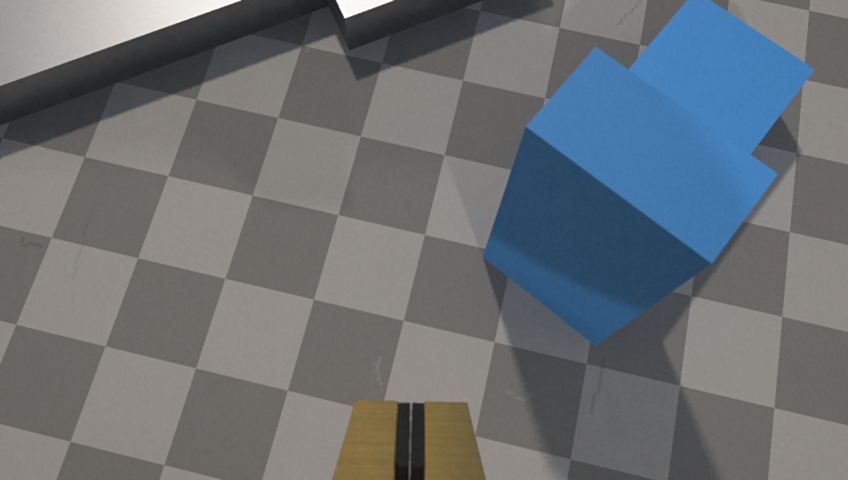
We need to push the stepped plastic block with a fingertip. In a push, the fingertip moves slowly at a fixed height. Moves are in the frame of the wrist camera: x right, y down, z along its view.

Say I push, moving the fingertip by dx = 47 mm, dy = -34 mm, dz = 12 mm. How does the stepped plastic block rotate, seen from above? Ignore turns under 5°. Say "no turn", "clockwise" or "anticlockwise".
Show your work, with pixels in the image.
The push goes from (410, 431) to (693, 211).
In the image, it goes mostly right.
The center of mass is at (634, 177). Projected to the push's height, it's at (670, 130).
The push's line passes below the center of mass.
Pushing right, below the center of mass, turns it counterclockwise.
Answer: anticlockwise

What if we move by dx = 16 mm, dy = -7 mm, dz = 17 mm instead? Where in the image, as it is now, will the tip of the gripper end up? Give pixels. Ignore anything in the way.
(504, 368)

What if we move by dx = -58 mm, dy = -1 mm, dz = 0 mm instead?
(28, 426)

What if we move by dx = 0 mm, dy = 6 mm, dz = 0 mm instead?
(410, 470)

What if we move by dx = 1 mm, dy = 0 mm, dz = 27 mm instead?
(419, 394)

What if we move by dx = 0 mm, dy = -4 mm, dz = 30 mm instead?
(413, 370)

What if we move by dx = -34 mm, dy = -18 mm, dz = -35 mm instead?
(78, 345)
